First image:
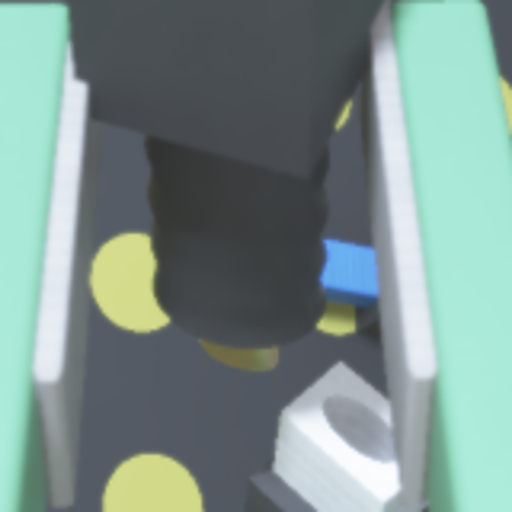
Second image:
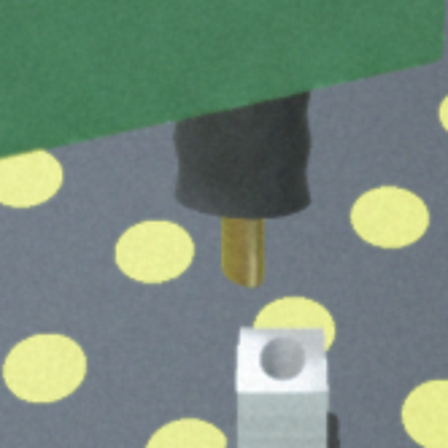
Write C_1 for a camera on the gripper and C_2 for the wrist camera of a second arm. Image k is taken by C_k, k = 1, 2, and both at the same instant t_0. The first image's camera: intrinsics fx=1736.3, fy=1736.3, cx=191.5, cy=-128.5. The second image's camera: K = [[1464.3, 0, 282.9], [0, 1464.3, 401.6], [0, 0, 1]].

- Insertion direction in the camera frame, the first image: [-0.05, 0.78, 0.62]
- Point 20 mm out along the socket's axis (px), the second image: (282, 143)
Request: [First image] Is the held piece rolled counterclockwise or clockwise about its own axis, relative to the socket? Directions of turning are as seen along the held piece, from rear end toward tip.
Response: Counterclockwise
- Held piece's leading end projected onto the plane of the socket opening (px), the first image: (237, 372)
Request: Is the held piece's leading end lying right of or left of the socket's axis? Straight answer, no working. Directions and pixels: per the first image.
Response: Left
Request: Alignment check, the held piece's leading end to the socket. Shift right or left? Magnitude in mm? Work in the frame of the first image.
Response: 11.3 mm right
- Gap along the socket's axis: 2.8 mm
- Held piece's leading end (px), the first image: (239, 353)
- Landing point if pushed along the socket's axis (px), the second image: (243, 302)
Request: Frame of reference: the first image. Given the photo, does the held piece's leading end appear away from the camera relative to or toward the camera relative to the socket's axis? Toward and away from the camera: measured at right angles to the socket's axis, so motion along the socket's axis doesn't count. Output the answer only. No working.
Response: Away
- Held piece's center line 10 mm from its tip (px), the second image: (242, 172)
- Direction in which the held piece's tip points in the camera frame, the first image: [0.02, 0.83, 0.55]
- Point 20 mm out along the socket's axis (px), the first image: (389, 280)
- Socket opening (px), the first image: (361, 429)
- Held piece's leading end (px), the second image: (242, 276)
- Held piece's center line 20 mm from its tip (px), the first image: (237, 184)
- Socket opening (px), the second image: (282, 358)
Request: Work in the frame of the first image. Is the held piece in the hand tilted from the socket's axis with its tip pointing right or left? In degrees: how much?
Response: 5° right
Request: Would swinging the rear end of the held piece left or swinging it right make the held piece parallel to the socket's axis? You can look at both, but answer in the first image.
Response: Right
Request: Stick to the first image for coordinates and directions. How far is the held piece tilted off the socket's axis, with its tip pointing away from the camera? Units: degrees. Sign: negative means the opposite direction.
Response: -4
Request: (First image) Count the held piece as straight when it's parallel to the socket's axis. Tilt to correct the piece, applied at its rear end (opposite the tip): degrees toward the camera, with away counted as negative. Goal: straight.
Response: 4°
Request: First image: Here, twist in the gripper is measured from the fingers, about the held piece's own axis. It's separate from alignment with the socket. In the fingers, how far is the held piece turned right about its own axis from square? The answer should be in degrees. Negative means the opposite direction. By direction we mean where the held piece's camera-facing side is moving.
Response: -22
